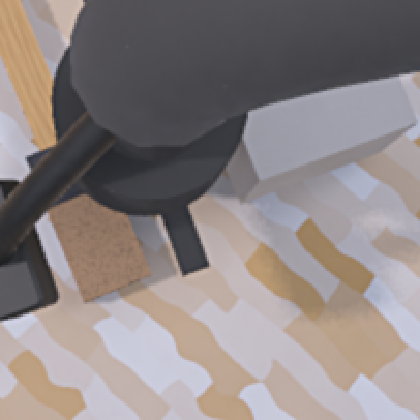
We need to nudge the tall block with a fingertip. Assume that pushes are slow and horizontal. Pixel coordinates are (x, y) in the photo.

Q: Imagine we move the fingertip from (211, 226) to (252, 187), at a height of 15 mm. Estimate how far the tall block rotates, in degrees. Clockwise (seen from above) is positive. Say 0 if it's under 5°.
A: 0
